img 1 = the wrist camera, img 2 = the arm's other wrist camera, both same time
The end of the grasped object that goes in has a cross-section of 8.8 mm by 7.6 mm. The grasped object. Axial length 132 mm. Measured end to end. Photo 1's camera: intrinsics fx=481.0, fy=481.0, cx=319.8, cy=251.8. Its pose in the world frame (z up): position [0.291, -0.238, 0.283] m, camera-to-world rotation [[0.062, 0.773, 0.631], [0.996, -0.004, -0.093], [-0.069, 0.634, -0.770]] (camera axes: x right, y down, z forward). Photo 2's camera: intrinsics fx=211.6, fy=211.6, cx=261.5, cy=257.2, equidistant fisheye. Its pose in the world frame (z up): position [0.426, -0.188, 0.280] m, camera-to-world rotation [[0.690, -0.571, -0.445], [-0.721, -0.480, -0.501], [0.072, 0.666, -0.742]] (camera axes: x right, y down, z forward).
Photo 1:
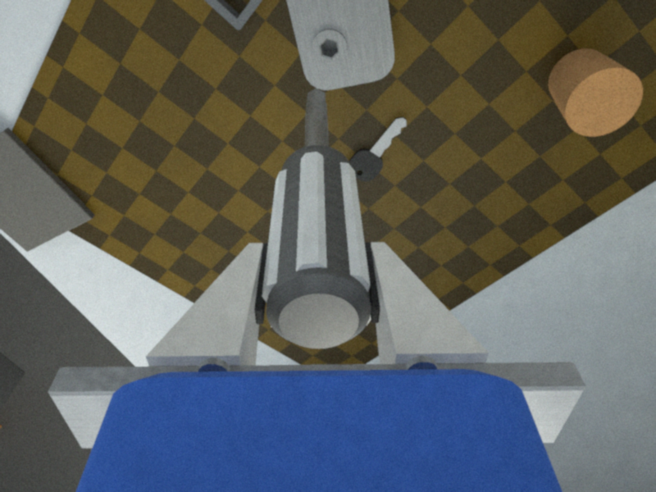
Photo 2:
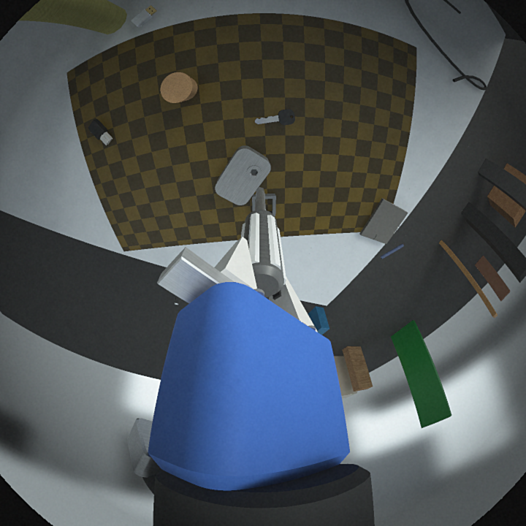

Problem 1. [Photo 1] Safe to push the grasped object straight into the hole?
Not yet. Swing the grasped object's tail end 4° left, pivoting on its leading end. Twist it 12° counterclockwise, as seen from its tail end. Shift the grasped object 1.9 mm right and 3.4 mm closer to the camera. Then push it straight in.
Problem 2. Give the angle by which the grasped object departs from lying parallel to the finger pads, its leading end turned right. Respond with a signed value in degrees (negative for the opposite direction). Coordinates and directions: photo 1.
0
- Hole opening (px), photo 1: [329, 49]
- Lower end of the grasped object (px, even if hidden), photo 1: [316, 97]
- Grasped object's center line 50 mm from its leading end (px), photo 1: [316, 150]
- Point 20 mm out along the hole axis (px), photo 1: [327, 61]
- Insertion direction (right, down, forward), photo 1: [0.07, -0.63, 0.77]
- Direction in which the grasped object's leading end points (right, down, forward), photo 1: [-0.01, -0.63, 0.78]
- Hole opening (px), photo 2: [254, 172]
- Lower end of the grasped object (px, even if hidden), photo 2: [260, 190]
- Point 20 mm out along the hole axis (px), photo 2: [254, 178]
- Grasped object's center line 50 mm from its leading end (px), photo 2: [260, 212]
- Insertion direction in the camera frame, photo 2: [-0.07, -0.67, 0.74]
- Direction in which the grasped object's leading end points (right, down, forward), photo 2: [-0.01, -0.63, 0.78]
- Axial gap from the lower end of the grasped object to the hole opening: 58.6 mm
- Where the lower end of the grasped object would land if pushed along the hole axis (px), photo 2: [257, 172]
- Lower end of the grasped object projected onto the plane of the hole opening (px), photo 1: [324, 54]
